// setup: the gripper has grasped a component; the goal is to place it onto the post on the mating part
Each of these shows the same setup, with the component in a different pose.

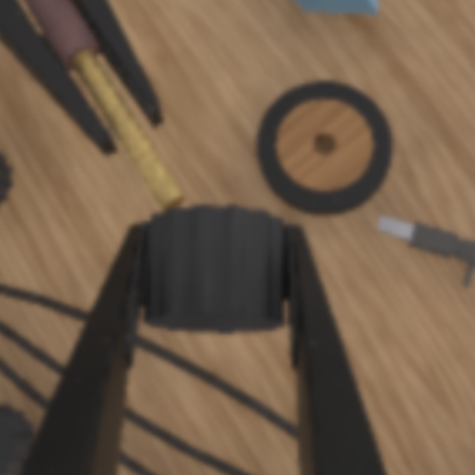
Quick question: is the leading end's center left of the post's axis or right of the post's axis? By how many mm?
right, 5.7 mm

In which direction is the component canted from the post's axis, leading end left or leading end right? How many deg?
right, 32.2 deg
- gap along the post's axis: 9.2 mm

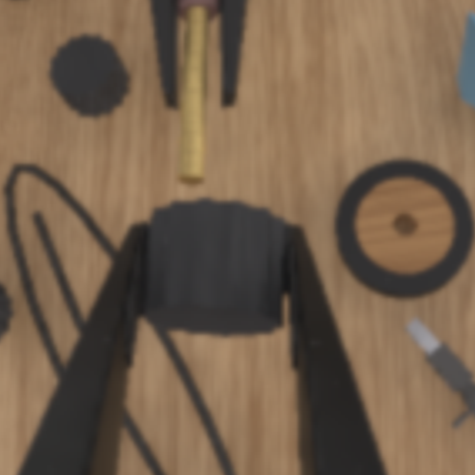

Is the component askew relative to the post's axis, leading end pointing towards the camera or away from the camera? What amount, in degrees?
towards, 0.3 deg

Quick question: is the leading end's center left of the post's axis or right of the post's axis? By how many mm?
right, 6.5 mm

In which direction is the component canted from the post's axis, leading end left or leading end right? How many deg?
right, 3.2 deg

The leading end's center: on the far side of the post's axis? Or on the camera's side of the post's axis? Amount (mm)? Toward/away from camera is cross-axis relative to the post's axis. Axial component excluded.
far side, 2.3 mm
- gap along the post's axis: 9.4 mm

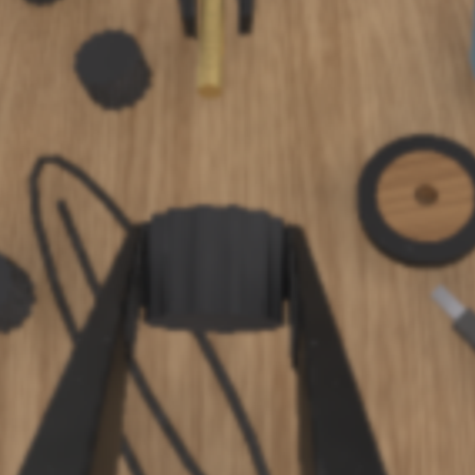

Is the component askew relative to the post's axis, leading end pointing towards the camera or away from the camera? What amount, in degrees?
towards, 9.5 deg

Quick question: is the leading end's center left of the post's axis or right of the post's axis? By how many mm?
right, 2.2 mm

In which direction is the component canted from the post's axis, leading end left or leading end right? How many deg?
left, 0.1 deg

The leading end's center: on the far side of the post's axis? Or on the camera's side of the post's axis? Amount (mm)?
far side, 8.6 mm
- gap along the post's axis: 30.0 mm

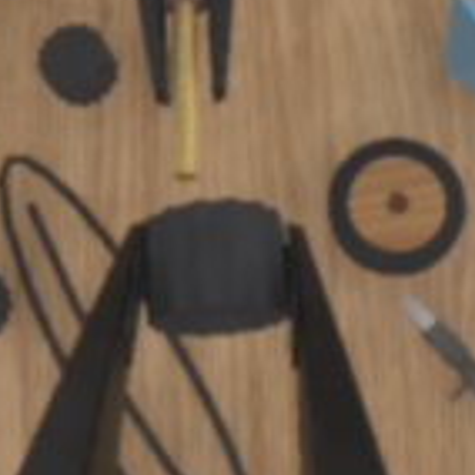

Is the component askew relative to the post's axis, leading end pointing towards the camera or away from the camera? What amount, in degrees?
away, 2.3 deg

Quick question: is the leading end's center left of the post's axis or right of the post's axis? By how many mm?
right, 6.0 mm

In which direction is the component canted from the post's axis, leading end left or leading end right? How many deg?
left, 2.9 deg

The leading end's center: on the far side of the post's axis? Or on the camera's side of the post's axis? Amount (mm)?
far side, 0.4 mm
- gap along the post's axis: 11.2 mm
